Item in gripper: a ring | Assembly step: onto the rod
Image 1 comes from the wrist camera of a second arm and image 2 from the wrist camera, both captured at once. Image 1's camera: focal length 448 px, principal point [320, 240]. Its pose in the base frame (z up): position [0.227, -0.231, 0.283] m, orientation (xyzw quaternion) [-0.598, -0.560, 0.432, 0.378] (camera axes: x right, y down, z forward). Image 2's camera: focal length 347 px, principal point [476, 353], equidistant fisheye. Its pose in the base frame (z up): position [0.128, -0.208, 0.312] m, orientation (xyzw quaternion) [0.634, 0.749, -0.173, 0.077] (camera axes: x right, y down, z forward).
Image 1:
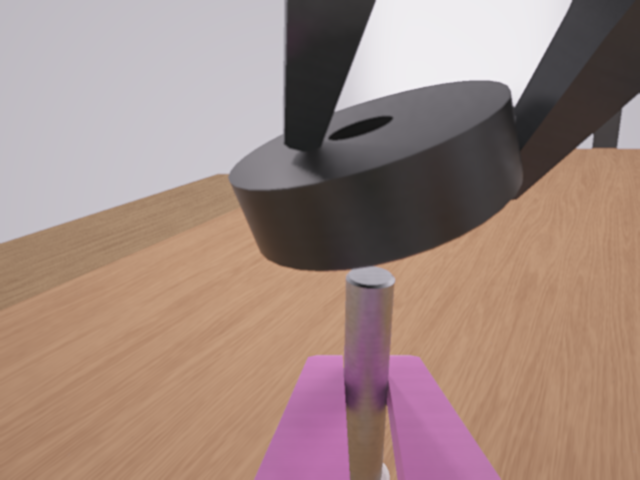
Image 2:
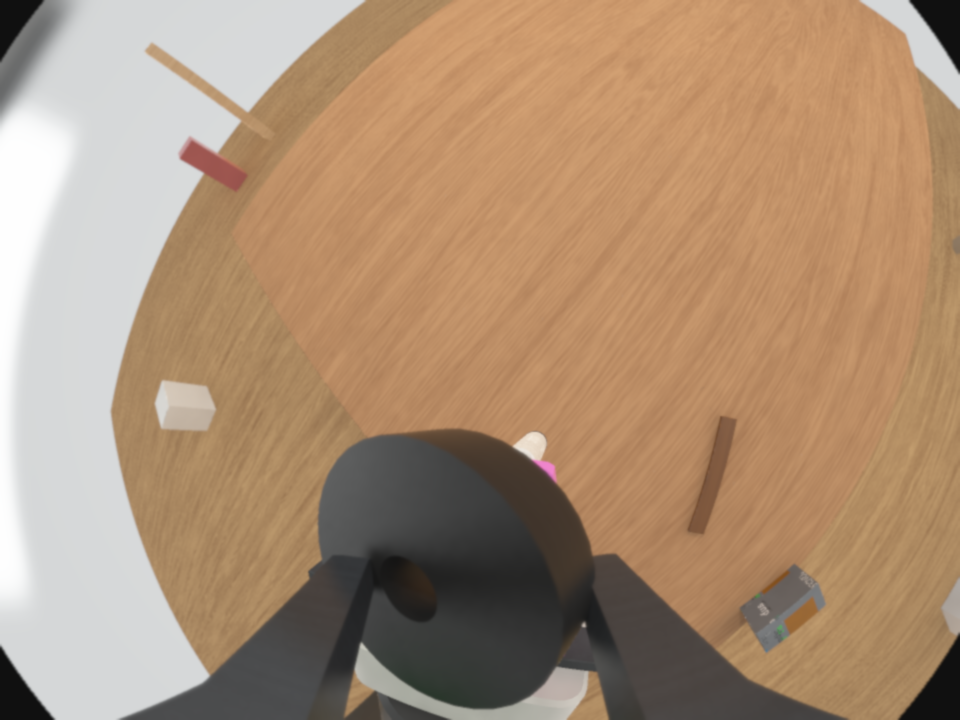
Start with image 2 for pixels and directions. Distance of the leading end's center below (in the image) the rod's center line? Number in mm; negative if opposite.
4.1
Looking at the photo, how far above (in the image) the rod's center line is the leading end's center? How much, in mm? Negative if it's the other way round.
-4.1
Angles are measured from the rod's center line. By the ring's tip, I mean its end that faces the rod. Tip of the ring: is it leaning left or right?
Right.
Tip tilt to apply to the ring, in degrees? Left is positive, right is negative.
+19°
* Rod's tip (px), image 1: [370, 275]
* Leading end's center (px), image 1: [380, 199]
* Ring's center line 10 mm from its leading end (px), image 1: [364, 141]
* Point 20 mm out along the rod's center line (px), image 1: [375, 168]
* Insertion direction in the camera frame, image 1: [0.00, 0.94, 0.35]
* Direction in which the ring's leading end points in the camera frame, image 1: [0.31, 0.86, 0.41]
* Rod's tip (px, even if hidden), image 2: [484, 509]
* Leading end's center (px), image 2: [460, 559]
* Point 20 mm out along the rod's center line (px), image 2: [452, 547]
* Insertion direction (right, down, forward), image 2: [0.25, 0.14, 0.96]
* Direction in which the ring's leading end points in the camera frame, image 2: [0.55, 0.10, 0.83]
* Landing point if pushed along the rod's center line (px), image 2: [483, 527]
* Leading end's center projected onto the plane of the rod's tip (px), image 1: [376, 284]
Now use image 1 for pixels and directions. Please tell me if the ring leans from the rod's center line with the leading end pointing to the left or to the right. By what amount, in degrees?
17° right
